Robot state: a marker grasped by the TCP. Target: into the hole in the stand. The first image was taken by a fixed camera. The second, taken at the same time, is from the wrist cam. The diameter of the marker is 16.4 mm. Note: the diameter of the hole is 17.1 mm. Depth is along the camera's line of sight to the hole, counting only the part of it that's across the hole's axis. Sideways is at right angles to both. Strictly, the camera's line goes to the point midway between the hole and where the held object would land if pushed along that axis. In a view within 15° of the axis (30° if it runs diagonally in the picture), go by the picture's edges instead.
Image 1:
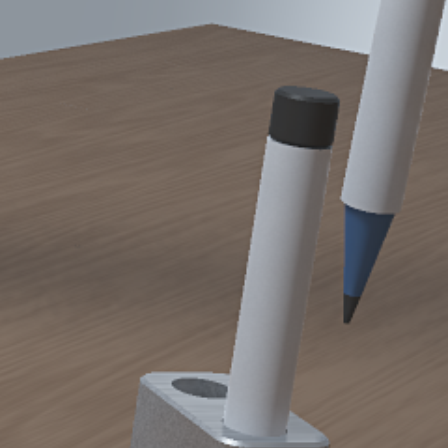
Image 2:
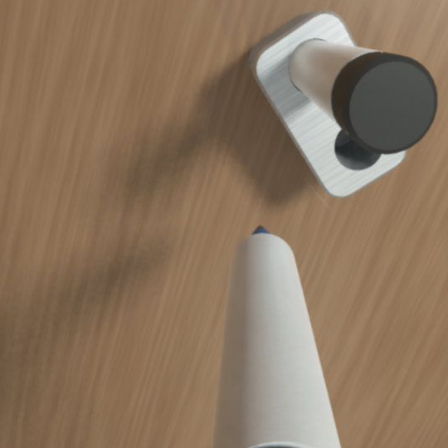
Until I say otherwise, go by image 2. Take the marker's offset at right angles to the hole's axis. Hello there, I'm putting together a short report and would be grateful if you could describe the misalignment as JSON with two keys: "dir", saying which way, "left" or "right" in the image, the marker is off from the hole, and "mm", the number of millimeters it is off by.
{"dir": "left", "mm": 40.6}
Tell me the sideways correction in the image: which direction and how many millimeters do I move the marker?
Right, 40.6 mm
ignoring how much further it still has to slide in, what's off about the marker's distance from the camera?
it's too far
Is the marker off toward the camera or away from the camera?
away from the camera
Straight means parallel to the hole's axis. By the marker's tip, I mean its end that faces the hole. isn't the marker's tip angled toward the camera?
no
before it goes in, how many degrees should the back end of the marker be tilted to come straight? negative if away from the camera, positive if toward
-5°
